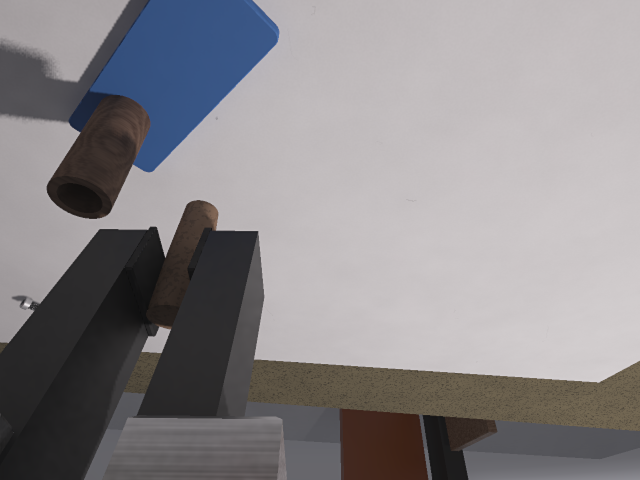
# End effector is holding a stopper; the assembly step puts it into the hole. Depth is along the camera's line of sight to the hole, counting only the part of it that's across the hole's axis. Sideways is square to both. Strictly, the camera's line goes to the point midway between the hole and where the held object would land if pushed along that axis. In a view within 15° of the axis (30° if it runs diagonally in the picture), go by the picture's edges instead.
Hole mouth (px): (80, 198)
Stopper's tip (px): (202, 211)
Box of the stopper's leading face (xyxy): [185, 200, 218, 222]
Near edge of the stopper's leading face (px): (207, 202)
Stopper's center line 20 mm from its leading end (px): (188, 262)
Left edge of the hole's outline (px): (56, 190)
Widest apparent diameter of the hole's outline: 48 px
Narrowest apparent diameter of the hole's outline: 26 px
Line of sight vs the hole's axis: 52 degrees
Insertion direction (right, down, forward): [0.01, -0.77, 0.64]
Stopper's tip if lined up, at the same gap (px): (77, 203)
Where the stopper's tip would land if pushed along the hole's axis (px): (203, 206)
